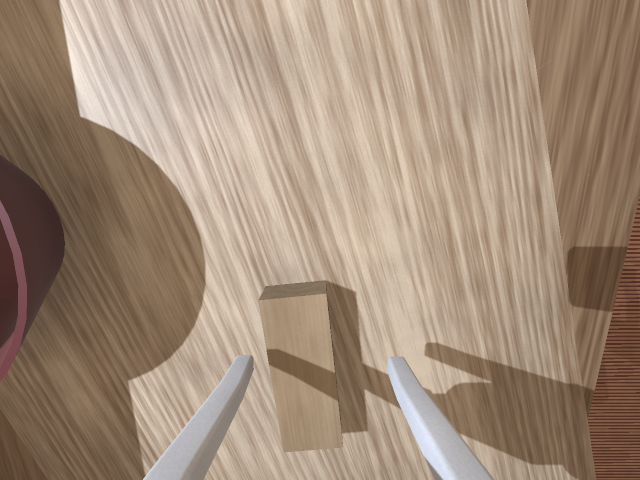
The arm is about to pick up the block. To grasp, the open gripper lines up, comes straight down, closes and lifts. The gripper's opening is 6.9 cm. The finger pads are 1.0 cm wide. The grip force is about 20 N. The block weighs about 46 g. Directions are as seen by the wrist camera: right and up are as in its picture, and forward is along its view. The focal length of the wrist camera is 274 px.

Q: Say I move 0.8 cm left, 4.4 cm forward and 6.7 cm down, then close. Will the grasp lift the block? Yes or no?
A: No
